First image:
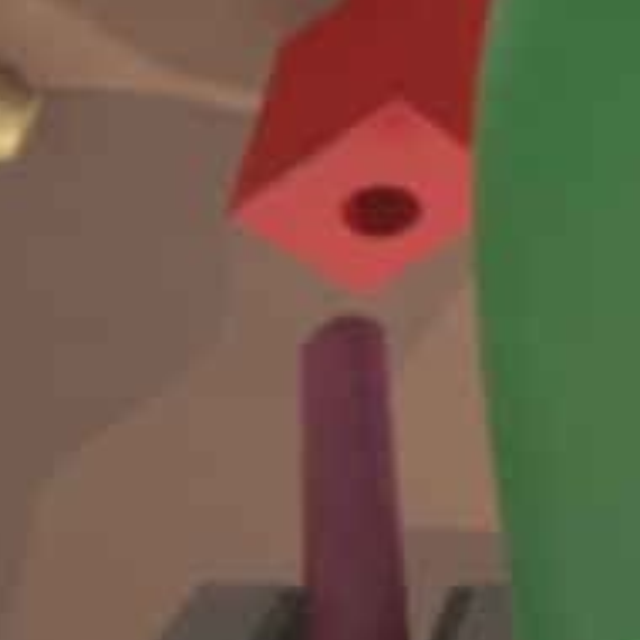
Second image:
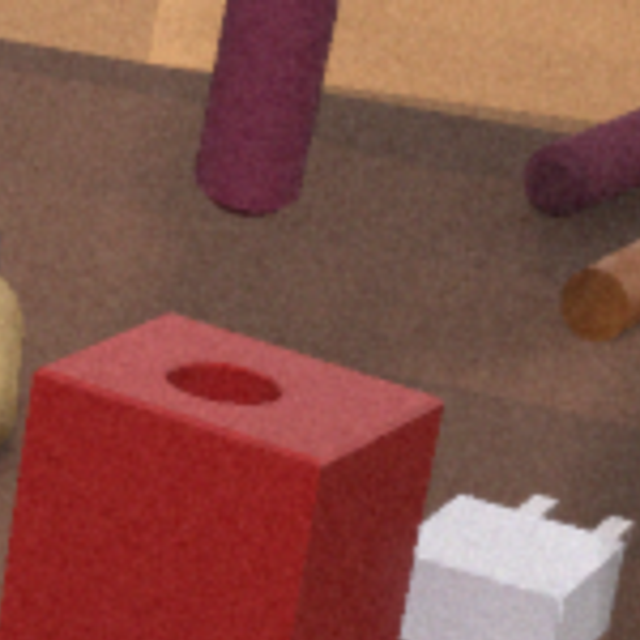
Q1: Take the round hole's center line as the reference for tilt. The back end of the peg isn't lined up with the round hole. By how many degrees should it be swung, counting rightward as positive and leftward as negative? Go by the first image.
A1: -13°
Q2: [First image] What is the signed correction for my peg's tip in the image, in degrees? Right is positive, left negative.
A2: 13°
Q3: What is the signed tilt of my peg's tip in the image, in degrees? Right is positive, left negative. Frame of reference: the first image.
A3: -13°
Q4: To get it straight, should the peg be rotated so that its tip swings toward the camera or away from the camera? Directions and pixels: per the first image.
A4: Away from the camera
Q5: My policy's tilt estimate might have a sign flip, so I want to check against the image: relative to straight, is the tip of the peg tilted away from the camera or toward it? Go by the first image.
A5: The tip is tilted toward the camera.
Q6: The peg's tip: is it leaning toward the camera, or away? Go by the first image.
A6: toward
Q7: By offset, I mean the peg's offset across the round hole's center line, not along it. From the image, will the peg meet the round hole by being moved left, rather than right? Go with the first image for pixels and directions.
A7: No
